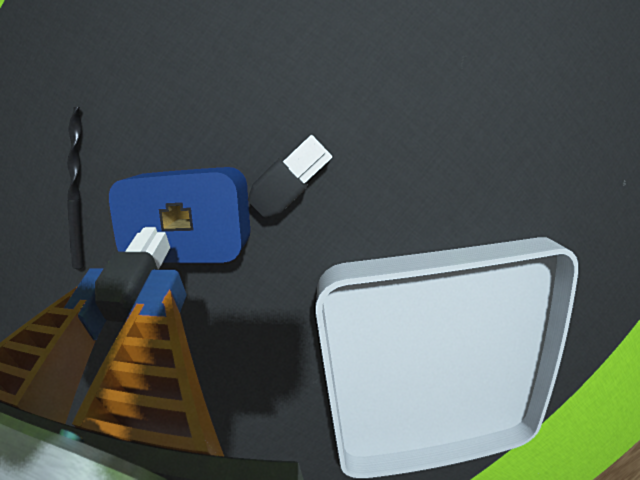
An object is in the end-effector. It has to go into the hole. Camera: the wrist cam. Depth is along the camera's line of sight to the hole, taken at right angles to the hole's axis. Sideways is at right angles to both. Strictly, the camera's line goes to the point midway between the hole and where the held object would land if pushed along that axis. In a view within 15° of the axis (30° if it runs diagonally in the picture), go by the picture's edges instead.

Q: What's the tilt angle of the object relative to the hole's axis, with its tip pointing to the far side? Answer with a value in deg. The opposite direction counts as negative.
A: -10
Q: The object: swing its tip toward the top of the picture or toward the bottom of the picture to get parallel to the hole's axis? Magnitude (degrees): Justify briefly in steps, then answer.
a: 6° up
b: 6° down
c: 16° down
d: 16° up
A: Tip at (154, 239)
30 mm back along its center line: (120, 298)
If it were straight, that would be at (111, 271)
The difference has a component of 28.0 px toward the bottom of the picture
At about 3.36 px/mm, that's 28.0 / 3.36 = 8.3 mm
Its back end leans asin(8.3 / 30) = 16° that way, so its tip points toward the top of the picture
Answer: c
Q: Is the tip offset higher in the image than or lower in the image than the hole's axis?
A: lower
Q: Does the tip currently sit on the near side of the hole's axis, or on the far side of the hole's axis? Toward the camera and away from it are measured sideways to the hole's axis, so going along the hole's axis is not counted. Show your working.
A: Tip at (154, 239), hole at (175, 219)
Gap along the axis ≈ 14.9 mm
Pushed straight in, it lands at (170, 228)
Its miss has a component of 9.5 px to the far side
Scale that way ≈ 2.19 px/mm
Offset = 9.5 / 2.19 = 4.3 mm
Answer: far side
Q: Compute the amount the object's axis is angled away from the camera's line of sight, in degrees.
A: 45°
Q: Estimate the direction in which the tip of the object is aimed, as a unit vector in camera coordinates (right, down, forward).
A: [0.01, -0.59, 0.81]
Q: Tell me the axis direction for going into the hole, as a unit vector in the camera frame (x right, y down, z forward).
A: [0.00, -0.30, 0.95]
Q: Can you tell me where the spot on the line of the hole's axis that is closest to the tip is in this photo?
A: (160, 230)
